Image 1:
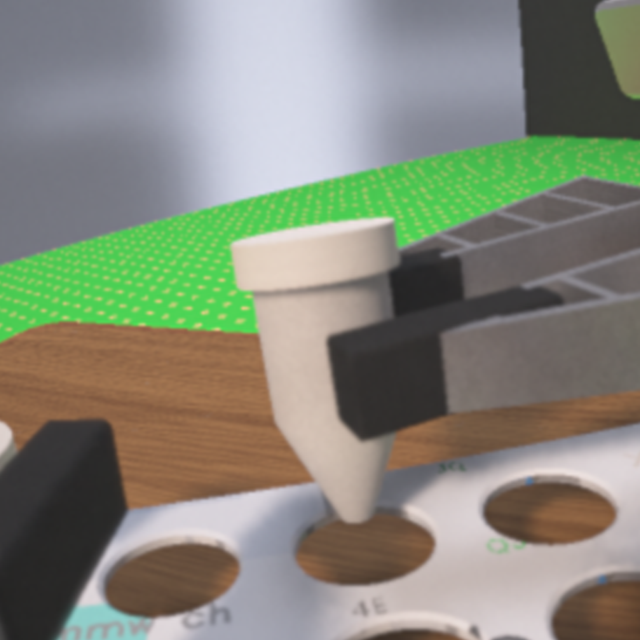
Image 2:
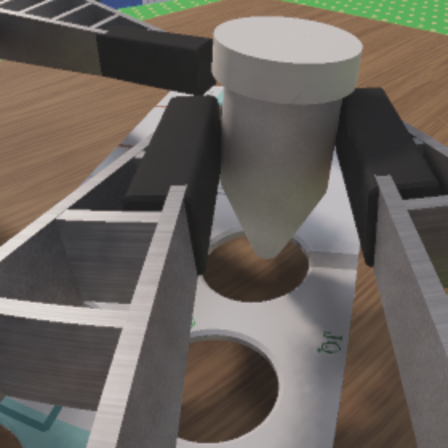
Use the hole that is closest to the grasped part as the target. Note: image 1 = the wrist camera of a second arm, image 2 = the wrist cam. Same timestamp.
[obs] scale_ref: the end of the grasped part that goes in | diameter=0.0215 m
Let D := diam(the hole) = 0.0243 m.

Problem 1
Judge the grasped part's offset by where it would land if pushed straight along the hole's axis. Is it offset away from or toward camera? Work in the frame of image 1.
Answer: Away
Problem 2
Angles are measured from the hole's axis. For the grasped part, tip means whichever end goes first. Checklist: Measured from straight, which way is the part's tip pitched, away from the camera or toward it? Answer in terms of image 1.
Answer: The tip is pitched 7.2° toward the camera.
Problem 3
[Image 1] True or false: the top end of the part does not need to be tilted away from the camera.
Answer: True
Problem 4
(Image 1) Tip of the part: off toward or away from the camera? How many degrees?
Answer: Toward, 7.2°
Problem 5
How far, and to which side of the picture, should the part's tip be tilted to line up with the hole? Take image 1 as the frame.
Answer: 2.4° to the left
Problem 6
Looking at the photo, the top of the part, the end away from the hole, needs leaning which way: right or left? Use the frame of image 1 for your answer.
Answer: right
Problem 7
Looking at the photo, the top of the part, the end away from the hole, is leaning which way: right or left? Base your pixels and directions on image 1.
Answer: left
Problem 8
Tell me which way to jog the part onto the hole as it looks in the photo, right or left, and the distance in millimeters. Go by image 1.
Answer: Right, 0.6 millimeters
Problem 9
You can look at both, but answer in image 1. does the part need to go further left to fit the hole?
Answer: no
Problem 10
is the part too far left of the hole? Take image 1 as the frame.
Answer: yes
